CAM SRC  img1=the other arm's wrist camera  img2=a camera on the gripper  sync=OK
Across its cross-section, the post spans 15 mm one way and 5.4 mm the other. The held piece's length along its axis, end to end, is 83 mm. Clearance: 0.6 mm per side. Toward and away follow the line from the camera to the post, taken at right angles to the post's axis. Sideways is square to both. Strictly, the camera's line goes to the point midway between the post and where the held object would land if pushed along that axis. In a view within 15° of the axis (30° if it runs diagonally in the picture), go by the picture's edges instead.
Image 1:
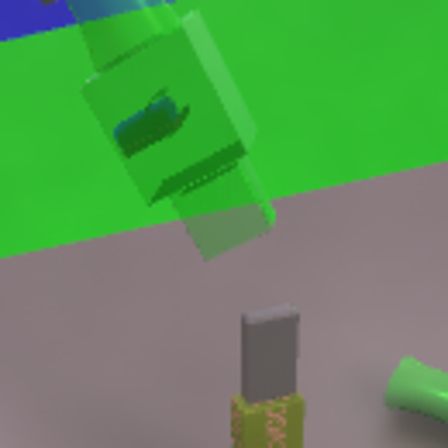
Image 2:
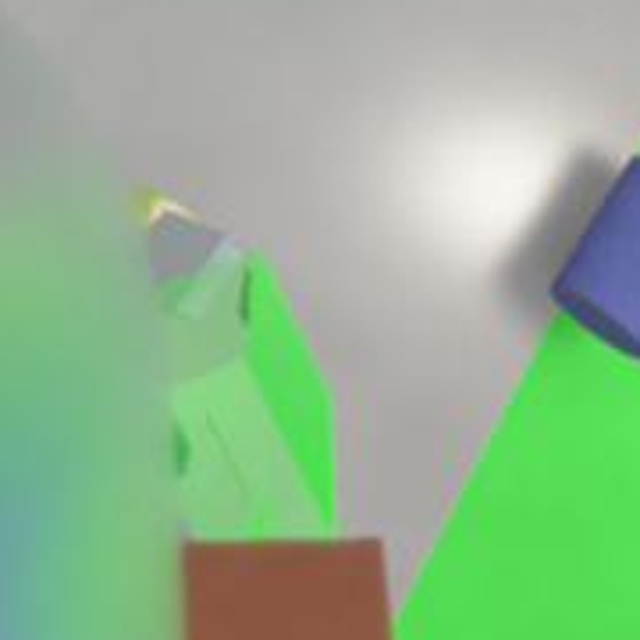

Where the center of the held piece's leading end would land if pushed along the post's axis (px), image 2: (155, 282)
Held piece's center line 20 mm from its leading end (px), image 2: (186, 368)
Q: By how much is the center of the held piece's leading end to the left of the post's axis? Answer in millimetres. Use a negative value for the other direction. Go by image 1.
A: 7.9
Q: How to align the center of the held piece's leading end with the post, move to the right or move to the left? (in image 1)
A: Right
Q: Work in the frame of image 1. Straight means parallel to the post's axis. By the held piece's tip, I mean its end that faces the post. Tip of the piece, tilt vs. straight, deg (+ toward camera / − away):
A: 10°
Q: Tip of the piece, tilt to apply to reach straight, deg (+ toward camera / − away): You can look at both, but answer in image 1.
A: -10°
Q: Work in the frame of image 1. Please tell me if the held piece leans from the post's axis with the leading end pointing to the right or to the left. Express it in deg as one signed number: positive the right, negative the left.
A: 28
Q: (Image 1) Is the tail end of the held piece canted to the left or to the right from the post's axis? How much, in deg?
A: Left, 28°
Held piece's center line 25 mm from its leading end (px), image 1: (194, 151)
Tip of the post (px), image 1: (270, 311)
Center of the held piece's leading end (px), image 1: (241, 238)
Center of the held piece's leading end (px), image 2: (203, 309)
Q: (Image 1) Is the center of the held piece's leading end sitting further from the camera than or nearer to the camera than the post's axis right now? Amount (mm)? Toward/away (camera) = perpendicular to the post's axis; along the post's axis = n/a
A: Further, 6.2 mm
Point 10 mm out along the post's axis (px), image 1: (270, 278)
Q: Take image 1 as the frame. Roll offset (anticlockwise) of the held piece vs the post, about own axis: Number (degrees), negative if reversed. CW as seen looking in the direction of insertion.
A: -26
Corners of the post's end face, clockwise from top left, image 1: (245, 312), (289, 303), (294, 309), (249, 319)
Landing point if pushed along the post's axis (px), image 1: (241, 299)
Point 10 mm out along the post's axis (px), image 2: (242, 296)
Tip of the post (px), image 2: (215, 283)
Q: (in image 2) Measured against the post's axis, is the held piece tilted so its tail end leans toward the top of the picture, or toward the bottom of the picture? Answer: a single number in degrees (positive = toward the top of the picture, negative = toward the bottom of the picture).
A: -20
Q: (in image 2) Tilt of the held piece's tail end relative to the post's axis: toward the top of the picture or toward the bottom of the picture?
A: Down
